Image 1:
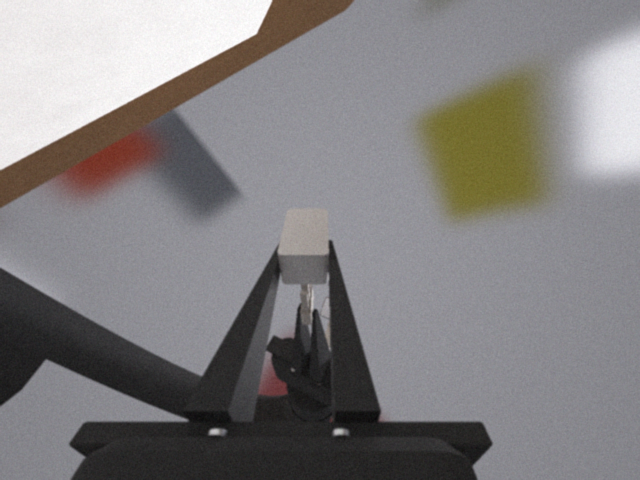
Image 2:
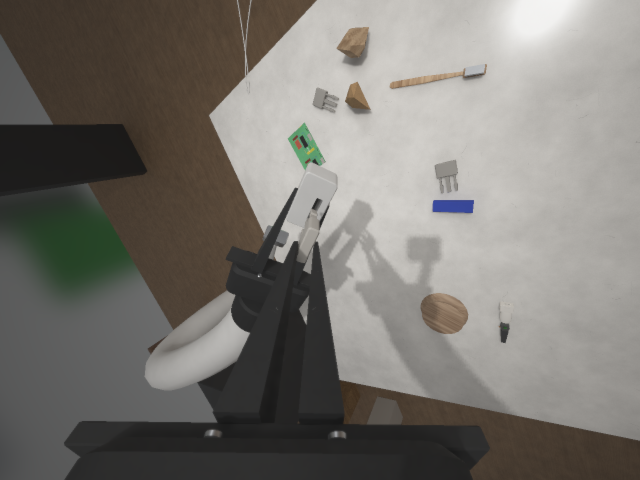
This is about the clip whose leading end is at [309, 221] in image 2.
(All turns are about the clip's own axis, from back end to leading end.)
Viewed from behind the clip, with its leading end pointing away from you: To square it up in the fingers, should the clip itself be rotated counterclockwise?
Yes
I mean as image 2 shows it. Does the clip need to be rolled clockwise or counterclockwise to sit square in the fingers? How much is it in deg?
Counterclockwise, 23°
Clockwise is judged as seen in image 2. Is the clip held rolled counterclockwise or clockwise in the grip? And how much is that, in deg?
Clockwise, 23°
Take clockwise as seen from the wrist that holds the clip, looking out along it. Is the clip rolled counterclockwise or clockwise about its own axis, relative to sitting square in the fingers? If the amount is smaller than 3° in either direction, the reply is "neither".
Clockwise
